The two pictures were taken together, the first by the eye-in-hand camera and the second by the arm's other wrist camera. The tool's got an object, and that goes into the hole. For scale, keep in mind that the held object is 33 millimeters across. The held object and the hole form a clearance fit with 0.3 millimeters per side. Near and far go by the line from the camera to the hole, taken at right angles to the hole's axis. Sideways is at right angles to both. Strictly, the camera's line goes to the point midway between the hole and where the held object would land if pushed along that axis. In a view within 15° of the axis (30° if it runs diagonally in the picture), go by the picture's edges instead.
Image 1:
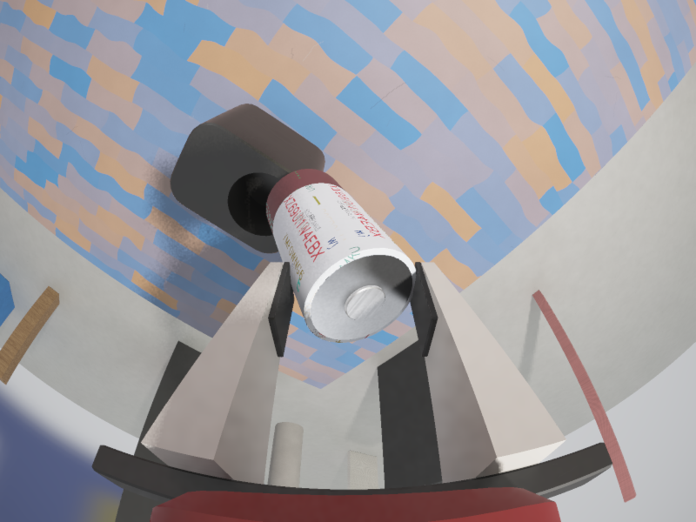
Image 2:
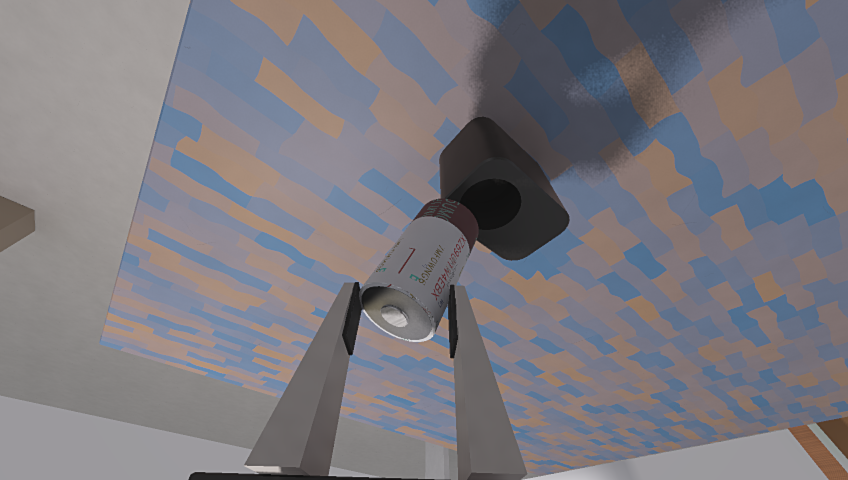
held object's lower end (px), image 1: [304, 205]
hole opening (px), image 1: [260, 205]
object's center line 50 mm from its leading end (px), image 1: [349, 277]
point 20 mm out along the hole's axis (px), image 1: [249, 227]
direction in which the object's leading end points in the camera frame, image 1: [-0.37, -0.56, 0.74]
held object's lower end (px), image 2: [448, 225]
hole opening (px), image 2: [489, 206]
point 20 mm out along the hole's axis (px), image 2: [495, 228]
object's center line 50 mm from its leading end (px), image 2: [407, 293]
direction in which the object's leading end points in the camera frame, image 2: [0.39, -0.59, 0.71]
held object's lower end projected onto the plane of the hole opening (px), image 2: [447, 212]
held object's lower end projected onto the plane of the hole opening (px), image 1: [308, 194]

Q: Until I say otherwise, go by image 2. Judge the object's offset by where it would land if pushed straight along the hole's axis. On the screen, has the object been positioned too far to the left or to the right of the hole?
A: It has been positioned too far to the left.

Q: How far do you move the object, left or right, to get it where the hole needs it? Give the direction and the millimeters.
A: 23.5 mm right

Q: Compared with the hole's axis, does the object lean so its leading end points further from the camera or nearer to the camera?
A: further

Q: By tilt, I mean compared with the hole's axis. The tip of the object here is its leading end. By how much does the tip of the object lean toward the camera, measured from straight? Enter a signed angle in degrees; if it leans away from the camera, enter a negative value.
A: -6°

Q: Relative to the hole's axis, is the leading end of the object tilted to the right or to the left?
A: right
